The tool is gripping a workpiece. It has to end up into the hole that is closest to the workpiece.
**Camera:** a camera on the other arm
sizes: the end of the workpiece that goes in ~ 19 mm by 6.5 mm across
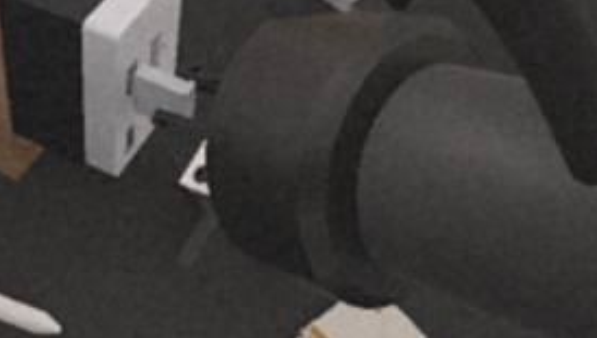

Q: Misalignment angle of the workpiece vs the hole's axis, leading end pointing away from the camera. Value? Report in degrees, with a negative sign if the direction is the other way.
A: 0
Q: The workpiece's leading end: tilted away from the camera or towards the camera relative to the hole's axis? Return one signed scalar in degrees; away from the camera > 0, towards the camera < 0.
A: 0
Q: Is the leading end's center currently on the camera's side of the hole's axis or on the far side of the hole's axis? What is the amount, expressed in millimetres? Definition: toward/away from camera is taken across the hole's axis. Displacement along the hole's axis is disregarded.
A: Hard to tell from this view: probably between 6.0 mm to the camera's side and 5.0 mm to the far side. I'd look again from closer, or from another side.
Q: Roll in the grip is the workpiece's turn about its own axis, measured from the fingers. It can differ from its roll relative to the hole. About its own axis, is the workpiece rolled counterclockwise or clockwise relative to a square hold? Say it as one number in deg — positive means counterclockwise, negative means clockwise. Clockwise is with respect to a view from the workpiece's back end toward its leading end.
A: -28
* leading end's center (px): (137, 87)
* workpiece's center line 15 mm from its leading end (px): (175, 103)
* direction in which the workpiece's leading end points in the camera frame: [-0.87, -0.41, 0.28]
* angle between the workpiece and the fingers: 39°
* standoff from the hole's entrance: 2.5 mm
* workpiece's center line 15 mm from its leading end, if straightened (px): (175, 103)
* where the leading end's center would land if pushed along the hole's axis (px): (131, 84)
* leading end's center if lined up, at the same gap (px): (137, 87)
